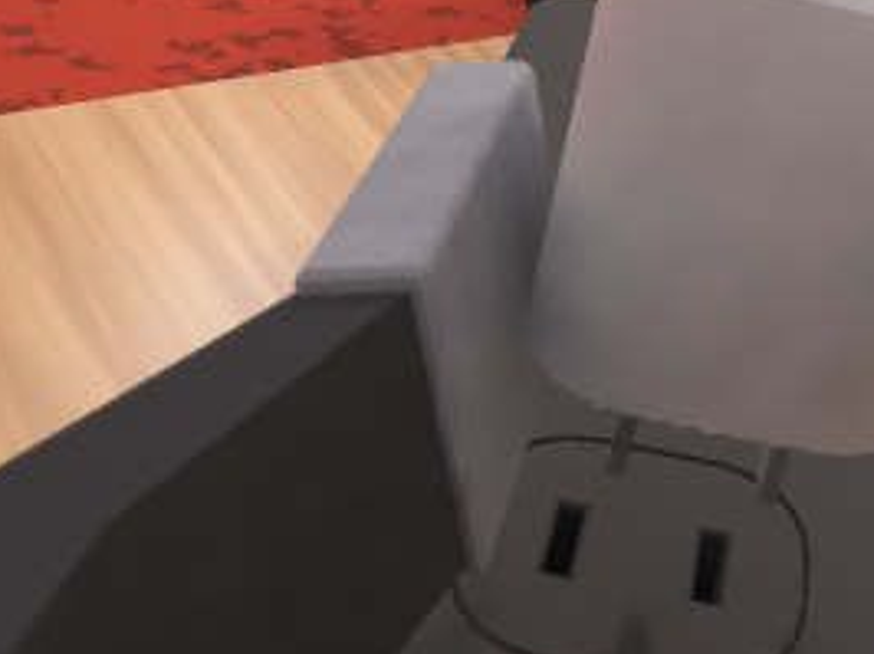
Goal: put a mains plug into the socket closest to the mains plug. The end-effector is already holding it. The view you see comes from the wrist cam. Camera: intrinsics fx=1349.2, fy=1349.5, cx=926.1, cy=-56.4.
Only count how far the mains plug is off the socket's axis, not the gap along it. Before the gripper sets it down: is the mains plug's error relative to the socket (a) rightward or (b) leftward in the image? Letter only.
a
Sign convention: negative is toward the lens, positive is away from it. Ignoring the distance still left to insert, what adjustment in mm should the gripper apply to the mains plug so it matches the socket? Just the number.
-2.2
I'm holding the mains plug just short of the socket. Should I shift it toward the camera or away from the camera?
I should shift it toward the camera.
